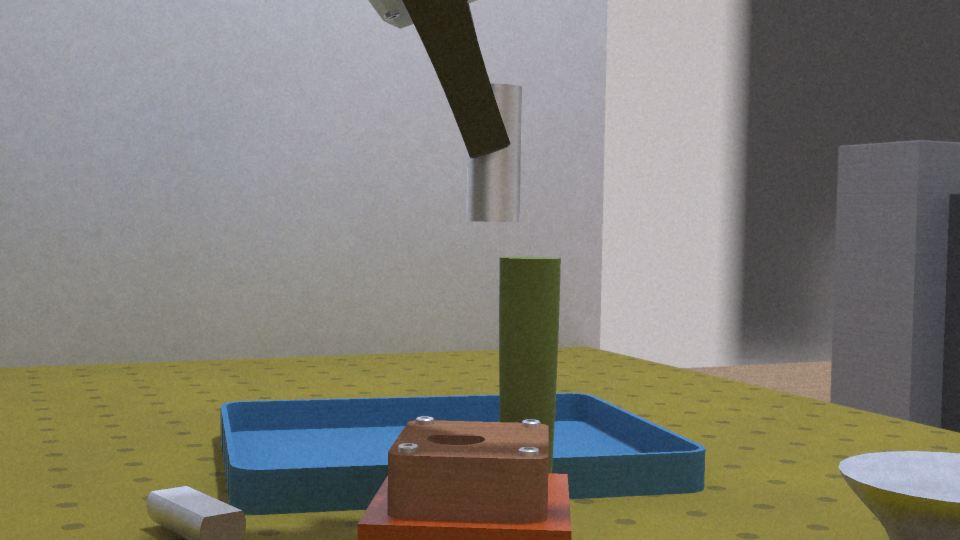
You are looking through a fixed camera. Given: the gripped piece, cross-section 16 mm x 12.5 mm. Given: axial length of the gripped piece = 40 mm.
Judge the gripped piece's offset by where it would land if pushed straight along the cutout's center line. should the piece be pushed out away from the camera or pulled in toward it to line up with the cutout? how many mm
pulled in toward the camera, 9 mm

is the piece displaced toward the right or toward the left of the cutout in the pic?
toward the right

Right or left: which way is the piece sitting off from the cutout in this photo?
right
